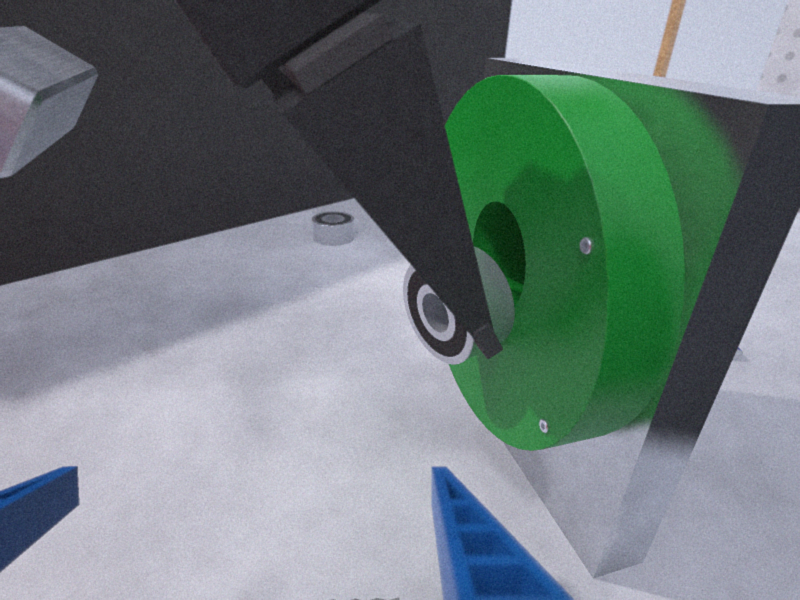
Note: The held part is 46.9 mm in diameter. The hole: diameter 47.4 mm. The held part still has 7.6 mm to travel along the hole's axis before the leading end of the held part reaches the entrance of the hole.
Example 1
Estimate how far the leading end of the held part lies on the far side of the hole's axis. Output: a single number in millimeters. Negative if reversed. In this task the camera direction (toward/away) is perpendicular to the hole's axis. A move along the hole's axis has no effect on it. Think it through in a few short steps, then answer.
Leading end at (475, 295), hole at (496, 257)
Gap along the axis ≈ 7.6 mm
Pushed straight in, it lands at (490, 293)
Its miss has a component of 9.9 px farther from the camera
Scale that way ≈ 1.05 px/mm
Offset = 9.9 / 1.05 = 9.4 mm
Answer: 9.4
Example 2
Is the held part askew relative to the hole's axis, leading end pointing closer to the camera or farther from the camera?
farther
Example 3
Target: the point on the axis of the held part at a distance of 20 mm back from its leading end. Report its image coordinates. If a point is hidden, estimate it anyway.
(440, 310)
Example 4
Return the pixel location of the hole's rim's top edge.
(490, 202)
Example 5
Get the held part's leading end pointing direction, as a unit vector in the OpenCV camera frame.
[0.81, -0.32, 0.49]
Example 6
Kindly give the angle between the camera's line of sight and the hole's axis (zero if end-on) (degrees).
63 degrees
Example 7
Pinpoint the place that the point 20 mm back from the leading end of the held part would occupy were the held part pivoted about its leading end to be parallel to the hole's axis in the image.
(432, 301)
